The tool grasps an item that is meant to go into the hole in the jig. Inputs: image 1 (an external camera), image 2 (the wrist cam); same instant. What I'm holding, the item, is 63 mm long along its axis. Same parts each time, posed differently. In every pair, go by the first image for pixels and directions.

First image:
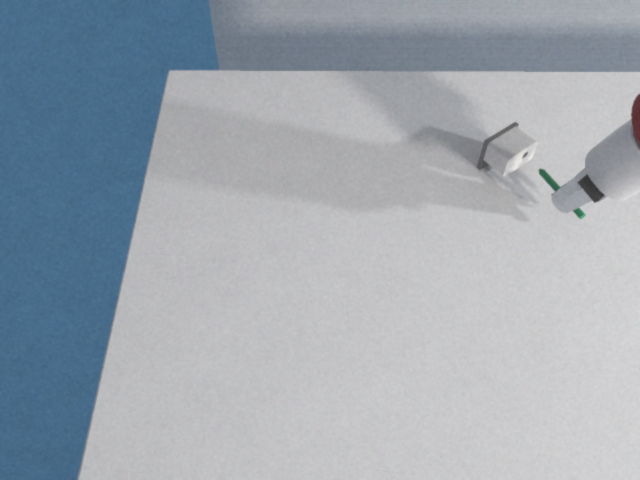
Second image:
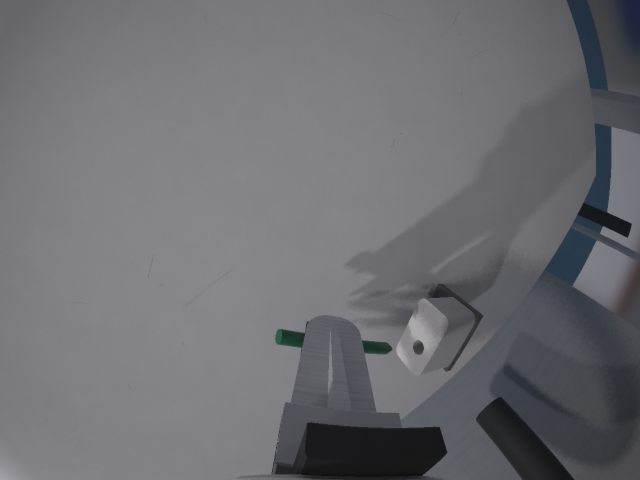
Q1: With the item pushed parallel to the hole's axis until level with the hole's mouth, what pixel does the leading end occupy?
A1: (523, 157)
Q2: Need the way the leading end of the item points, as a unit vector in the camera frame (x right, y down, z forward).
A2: [-0.43, -0.73, 0.54]

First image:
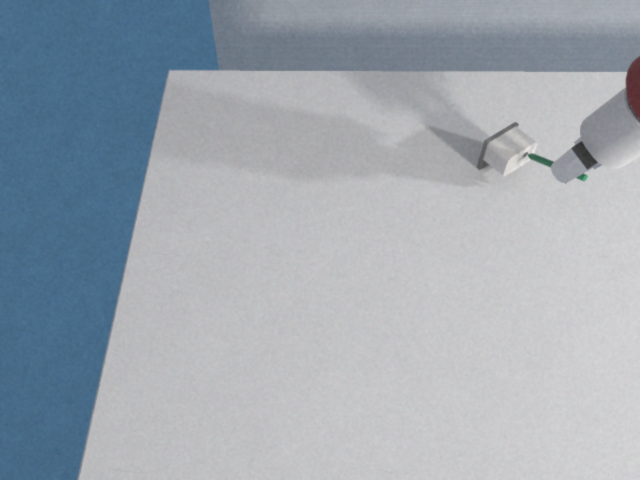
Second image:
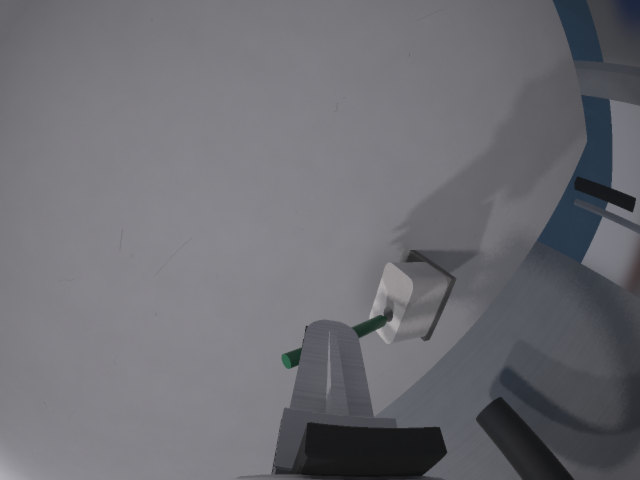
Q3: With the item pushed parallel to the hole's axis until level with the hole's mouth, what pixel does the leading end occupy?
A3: (526, 153)
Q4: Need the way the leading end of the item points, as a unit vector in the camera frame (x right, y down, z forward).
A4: [-0.56, -0.42, 0.71]

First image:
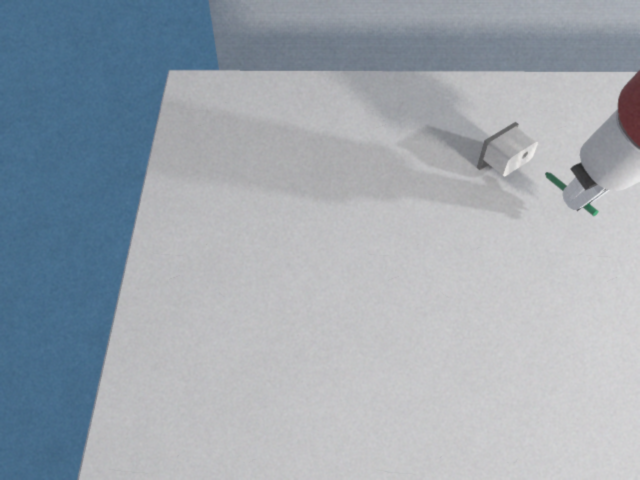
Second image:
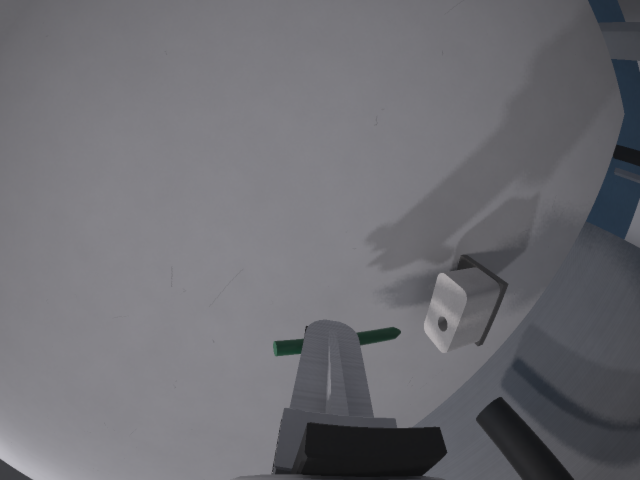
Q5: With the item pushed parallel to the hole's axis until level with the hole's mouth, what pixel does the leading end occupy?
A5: (524, 156)
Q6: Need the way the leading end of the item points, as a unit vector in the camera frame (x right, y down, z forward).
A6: [-0.48, -0.63, 0.62]

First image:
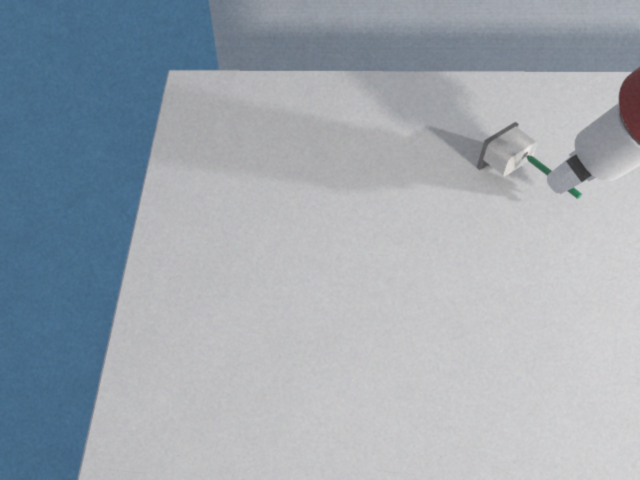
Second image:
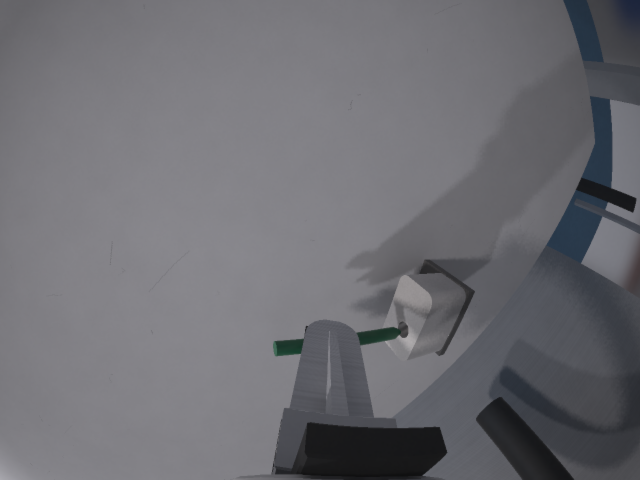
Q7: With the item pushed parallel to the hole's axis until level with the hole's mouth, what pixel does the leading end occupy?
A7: (525, 154)
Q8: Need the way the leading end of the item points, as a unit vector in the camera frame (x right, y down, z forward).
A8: [-0.60, -0.64, 0.48]
